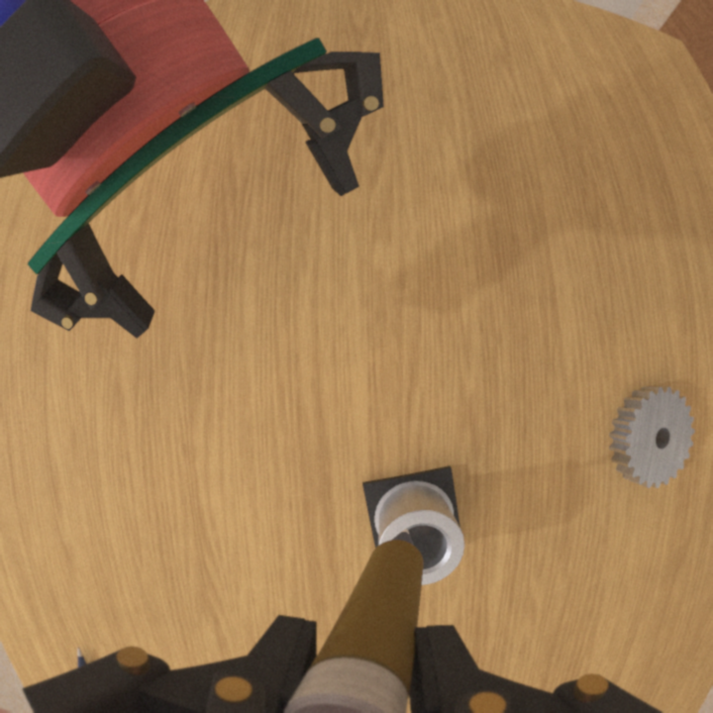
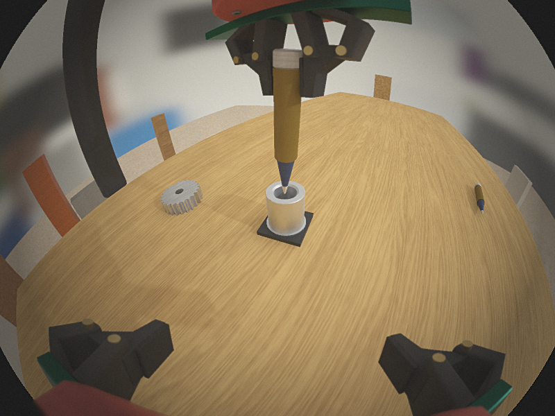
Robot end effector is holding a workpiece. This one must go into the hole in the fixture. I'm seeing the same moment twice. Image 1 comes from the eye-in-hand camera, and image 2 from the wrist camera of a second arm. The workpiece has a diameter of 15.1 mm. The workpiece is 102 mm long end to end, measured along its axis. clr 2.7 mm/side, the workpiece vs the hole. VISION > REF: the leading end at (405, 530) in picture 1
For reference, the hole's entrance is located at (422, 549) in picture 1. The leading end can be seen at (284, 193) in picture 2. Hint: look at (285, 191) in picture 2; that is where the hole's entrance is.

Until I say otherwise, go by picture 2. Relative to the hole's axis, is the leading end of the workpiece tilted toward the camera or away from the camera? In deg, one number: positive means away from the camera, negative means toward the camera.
10
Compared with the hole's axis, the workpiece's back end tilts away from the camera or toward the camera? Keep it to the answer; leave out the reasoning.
Toward
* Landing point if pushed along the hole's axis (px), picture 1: (404, 522)
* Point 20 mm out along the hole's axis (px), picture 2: (284, 170)
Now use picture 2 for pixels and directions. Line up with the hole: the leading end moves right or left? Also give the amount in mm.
0.5 mm right
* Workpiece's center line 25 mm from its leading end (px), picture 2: (285, 167)
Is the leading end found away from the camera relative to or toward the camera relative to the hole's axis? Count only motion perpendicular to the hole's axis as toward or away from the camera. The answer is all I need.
Toward
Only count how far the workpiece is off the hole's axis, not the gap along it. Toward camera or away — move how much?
14.2 mm away from the camera.
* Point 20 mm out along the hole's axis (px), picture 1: (428, 573)
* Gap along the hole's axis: 8.1 mm
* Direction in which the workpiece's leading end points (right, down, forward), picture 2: [0.00, 0.64, 0.77]
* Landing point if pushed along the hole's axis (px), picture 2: (285, 201)
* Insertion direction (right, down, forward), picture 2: [0.06, 0.76, 0.64]
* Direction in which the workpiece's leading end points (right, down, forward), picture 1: [0.17, 0.17, 0.97]
